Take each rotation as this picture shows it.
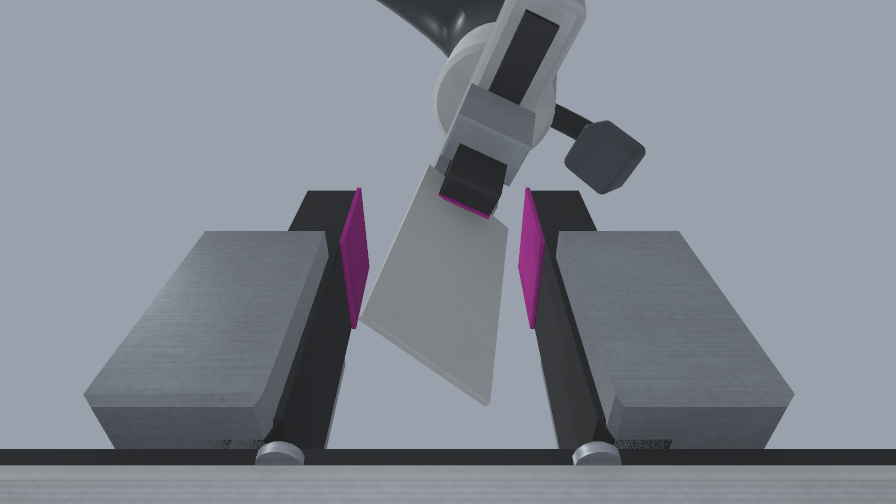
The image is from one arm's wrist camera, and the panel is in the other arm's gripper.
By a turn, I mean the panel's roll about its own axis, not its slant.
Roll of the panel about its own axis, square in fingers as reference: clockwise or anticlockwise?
Clockwise

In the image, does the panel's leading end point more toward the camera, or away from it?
Toward

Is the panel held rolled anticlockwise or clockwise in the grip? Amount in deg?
Clockwise, 16.4°
